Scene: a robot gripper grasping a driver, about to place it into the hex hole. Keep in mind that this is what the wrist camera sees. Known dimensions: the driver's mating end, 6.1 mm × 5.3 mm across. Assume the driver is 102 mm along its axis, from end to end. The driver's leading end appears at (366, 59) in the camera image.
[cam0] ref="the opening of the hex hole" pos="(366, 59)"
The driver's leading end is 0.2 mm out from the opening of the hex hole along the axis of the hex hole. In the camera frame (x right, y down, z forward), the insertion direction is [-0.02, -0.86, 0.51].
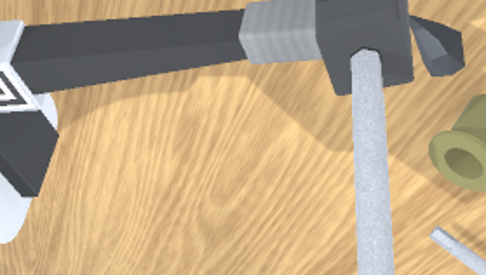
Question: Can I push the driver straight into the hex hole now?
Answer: Yes. It's lined up and straight, so slide it straight in.
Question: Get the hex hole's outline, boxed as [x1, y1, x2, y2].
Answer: [349, 46, 382, 71]
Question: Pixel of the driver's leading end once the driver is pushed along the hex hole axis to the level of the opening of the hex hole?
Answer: (365, 58)
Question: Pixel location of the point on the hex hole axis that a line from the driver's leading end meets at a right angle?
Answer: (366, 59)
